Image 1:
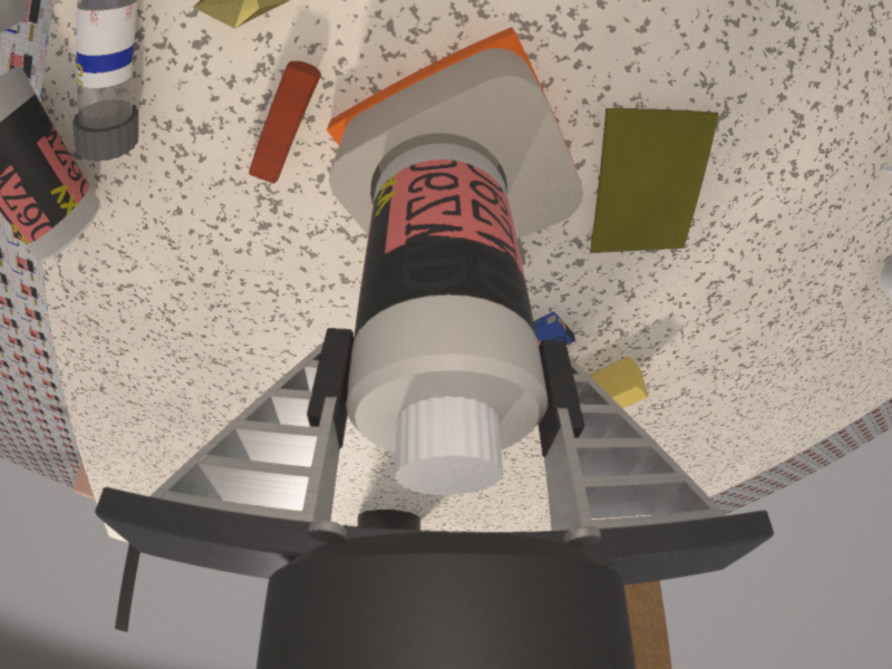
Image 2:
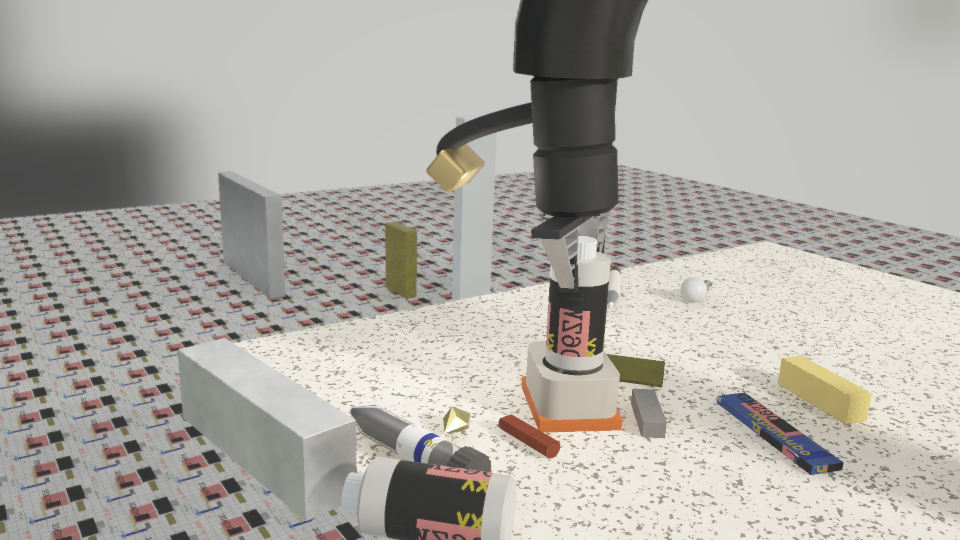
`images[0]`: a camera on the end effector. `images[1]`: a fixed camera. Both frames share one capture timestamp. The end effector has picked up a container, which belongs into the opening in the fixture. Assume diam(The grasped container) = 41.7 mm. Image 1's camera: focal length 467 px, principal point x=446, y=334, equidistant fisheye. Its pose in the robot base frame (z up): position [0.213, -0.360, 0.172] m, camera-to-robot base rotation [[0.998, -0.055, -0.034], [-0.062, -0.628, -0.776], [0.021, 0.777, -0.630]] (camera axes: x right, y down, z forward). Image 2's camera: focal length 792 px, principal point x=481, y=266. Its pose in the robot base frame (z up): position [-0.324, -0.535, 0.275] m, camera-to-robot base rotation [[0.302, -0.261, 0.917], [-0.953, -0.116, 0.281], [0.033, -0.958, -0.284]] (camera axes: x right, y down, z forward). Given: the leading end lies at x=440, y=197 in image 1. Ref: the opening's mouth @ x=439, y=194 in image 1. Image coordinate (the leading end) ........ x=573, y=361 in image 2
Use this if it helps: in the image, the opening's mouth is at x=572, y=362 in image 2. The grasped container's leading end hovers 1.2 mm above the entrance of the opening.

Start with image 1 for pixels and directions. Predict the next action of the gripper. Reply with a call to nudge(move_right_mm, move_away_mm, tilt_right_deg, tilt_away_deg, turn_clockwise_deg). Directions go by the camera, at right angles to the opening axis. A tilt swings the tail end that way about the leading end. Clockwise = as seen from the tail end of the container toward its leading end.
nudge(-0.5, -0.6, 0, 0, 0)
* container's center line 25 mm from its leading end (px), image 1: x=442, y=247
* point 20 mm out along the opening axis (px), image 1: x=439, y=232
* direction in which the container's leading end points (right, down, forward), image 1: [-0.03, -0.77, 0.63]
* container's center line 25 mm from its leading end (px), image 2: x=575, y=329
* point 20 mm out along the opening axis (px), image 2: x=574, y=337
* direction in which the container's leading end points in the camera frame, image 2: [-0.03, 0.96, 0.28]
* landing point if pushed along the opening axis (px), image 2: x=573, y=362
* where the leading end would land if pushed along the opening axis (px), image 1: x=440, y=195
